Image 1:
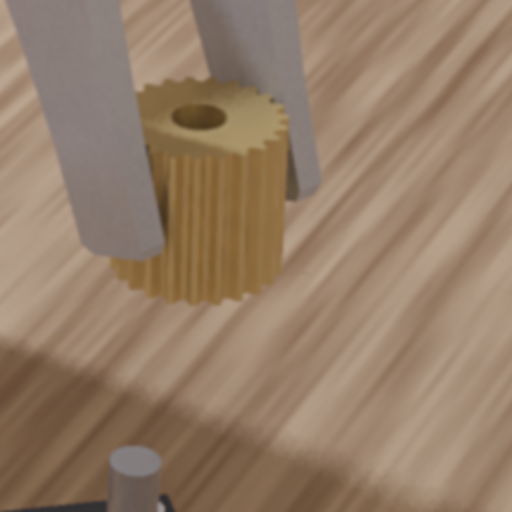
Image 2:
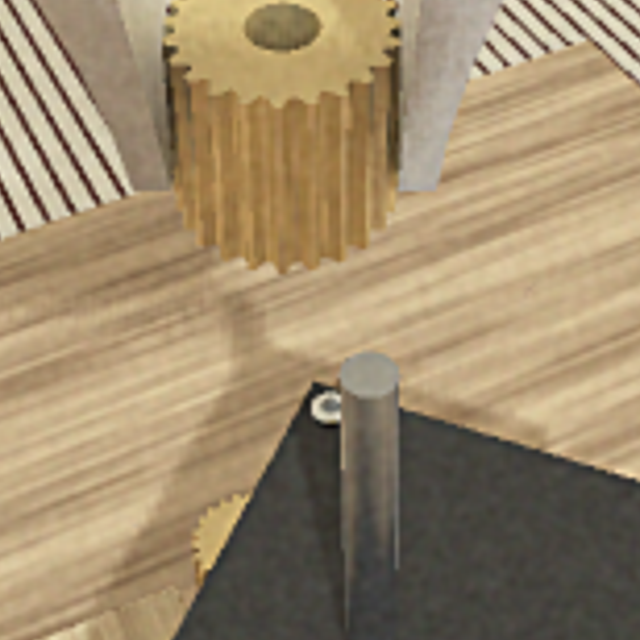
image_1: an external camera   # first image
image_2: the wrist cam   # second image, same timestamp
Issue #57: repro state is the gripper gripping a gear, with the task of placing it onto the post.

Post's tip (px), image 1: (135, 461)
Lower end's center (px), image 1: (195, 261)
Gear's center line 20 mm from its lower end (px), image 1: (198, 133)
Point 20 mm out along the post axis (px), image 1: (143, 343)
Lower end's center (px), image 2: (286, 191)
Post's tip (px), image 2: (369, 374)
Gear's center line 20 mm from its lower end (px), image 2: (282, 47)
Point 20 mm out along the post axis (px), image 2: (368, 254)
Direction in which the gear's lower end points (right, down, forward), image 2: [0.00, 0.75, 0.67]
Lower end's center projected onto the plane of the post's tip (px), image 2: (296, 379)
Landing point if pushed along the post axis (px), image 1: (181, 439)

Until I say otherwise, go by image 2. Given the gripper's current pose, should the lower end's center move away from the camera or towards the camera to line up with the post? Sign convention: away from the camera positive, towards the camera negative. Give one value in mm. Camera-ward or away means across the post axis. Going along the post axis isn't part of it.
0.4

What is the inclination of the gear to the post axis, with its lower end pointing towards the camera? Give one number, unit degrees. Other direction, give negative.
-2

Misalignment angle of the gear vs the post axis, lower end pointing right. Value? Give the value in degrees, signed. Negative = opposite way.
-1
